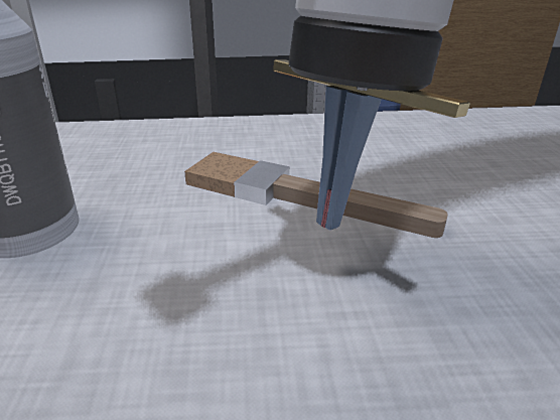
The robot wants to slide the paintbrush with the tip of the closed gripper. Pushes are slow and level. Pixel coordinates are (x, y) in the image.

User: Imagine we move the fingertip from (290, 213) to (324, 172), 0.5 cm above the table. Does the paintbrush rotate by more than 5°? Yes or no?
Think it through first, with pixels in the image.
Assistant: In the image, it goes mostly up.
The center of mass is at (284, 187).
The push's line passes right of the center of mass.
Pushing up, right of the center of mass, turns it counterclockwise.
Answer: Yes
